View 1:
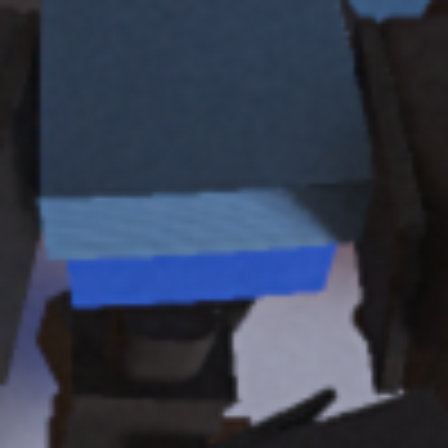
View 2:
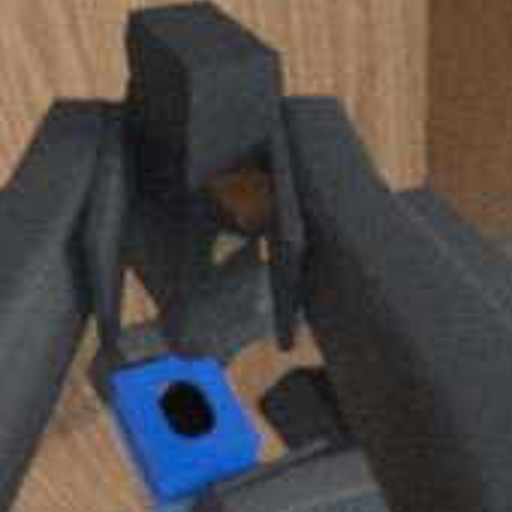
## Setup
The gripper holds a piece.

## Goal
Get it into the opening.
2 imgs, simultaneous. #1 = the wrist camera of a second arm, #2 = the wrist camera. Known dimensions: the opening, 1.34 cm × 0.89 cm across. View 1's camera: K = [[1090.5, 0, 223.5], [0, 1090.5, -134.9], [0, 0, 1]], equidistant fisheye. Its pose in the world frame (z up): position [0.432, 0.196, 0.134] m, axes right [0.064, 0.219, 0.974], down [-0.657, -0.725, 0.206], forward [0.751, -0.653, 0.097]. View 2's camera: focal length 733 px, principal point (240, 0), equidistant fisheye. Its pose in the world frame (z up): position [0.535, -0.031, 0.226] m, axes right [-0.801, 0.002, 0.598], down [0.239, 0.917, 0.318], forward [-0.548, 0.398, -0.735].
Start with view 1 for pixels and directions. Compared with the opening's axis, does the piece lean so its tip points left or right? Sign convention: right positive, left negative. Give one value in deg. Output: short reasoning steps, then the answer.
Tip at (170, 313)
30 mm back along its center line: (134, 406)
If it were straight, that would be at (167, 395)
The difference has a component of 32.2 px left
At about 6.8 px/mm, that's 32.2 / 6.8 = 4.7 mm
Its back end leans asin(4.7 / 30) = 9° that way, so its tip points right
=> 9
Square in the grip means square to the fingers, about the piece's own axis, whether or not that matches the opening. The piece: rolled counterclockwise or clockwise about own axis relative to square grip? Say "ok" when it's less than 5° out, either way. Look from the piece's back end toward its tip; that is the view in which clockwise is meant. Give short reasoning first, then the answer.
Across its tip, its midline runs from (121, 310) to (218, 315)
Square in the fingers, that would run from (127, 330) to (211, 296)
So it's rolled about 27° counterclockwise
=> Counterclockwise
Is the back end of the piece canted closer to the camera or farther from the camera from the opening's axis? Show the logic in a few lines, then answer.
Tip at (170, 313)
30 mm back along its center line: (134, 406)
If it were straight, that would be at (167, 395)
The difference has a component of 13.6 px closer to the camera
At about 6.12 px/mm, that's 13.6 / 6.12 = 2.2 mm
Its back end leans asin(2.2 / 30) = 4° that way, so its tip points farther from the camera
=> Closer
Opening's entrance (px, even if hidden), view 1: (190, 213)
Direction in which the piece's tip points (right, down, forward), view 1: [0.21, -0.78, -0.59]
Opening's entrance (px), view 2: (186, 408)
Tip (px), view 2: (187, 337)
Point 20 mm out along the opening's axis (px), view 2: (190, 360)
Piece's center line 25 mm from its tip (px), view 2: (191, 230)
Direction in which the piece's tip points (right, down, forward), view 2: [-0.07, 0.93, 0.36]
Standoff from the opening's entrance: 25.4 mm
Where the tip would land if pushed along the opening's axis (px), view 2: (181, 401)
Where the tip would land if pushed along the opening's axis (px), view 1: (173, 213)
